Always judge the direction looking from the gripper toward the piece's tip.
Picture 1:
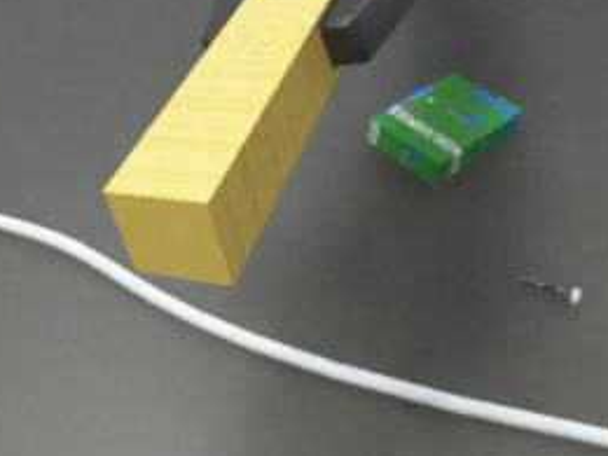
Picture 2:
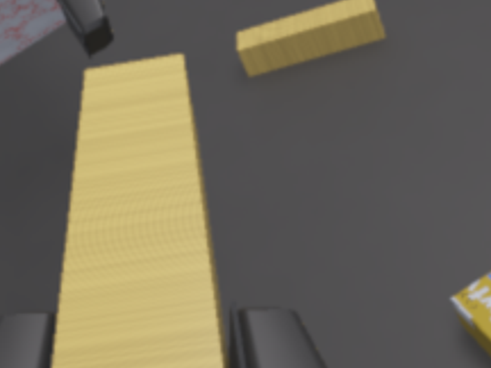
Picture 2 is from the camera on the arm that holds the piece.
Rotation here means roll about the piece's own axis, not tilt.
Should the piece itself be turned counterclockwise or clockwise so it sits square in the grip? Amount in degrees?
Clockwise, 9°
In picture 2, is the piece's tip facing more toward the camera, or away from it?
Away
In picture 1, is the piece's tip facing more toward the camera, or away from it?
Toward
